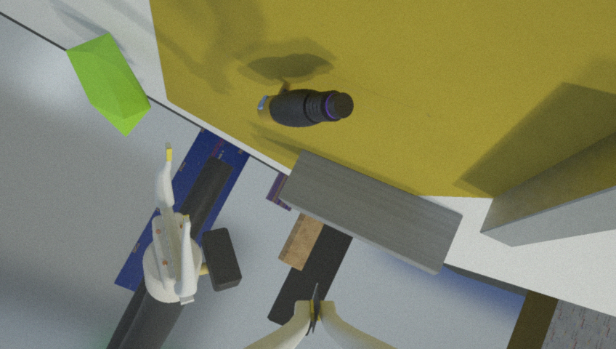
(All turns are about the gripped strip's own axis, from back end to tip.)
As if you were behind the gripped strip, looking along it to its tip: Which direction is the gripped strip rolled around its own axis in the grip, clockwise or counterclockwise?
clockwise
